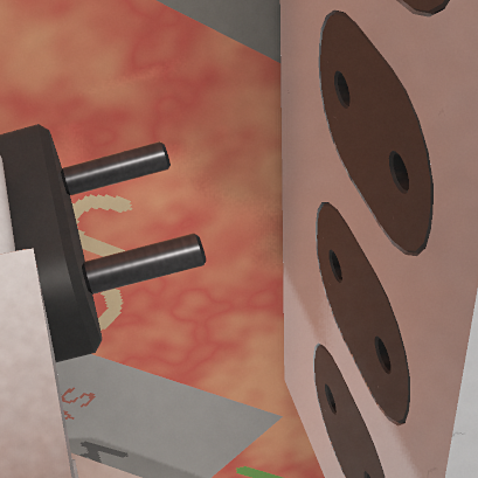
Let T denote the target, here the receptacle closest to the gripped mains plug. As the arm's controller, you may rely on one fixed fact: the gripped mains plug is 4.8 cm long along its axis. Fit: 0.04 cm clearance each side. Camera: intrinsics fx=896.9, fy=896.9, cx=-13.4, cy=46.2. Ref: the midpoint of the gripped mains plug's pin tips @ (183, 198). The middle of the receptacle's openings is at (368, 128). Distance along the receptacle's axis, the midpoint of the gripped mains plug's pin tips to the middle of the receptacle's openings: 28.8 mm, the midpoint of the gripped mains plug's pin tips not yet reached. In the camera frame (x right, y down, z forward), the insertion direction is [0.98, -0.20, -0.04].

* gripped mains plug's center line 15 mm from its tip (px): (81, 225)
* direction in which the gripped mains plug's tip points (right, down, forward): [0.96, -0.27, -0.09]
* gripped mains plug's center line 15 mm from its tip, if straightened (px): (79, 219)
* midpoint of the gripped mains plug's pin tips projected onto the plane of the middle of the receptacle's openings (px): (387, 157)

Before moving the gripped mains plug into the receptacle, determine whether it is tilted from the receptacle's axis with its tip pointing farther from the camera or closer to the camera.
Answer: closer

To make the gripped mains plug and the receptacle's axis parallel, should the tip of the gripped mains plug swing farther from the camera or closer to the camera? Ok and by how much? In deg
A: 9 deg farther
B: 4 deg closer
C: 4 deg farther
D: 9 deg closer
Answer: C

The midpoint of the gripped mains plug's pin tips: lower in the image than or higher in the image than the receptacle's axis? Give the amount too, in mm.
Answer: 4.6 mm lower

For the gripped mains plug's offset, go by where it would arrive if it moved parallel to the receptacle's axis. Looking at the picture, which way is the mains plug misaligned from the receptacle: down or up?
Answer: Down

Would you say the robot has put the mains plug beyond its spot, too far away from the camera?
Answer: No

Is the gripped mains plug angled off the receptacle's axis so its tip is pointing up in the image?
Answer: yes
